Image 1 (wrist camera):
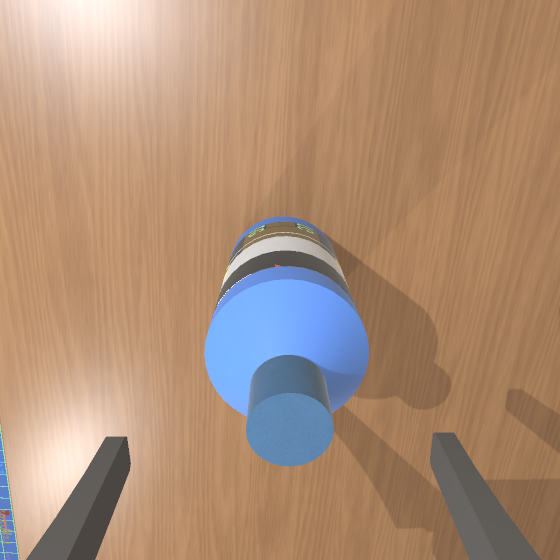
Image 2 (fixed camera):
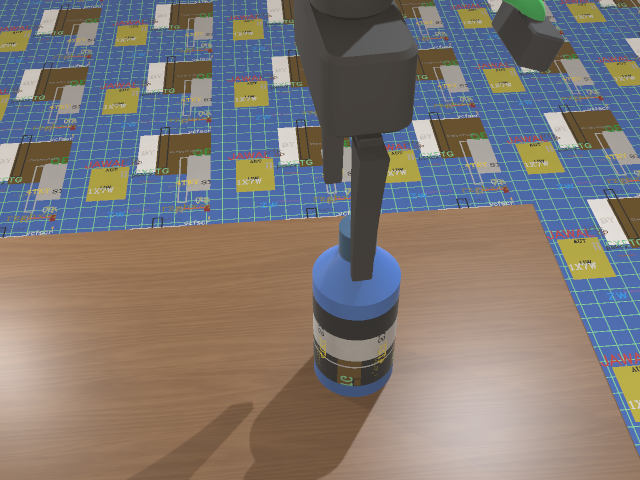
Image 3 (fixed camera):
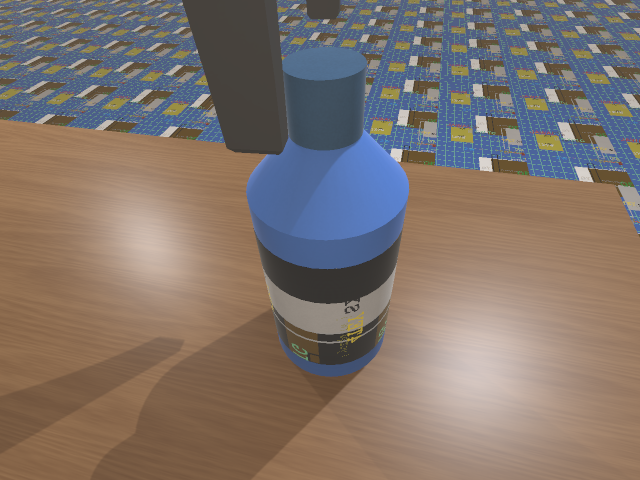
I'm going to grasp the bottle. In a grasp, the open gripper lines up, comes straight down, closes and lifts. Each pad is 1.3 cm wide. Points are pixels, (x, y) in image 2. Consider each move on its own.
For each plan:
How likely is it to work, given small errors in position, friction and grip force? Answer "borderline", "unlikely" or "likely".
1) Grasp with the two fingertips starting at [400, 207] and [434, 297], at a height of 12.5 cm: unlikely
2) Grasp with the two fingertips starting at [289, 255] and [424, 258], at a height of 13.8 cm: likely
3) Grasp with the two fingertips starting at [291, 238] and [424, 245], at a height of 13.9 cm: likely
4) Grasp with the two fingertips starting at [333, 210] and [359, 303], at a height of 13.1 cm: likely
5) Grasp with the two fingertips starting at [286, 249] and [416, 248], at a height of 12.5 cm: borderline
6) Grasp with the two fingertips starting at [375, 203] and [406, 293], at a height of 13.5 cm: unlikely
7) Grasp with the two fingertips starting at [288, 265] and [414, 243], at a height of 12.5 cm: likely
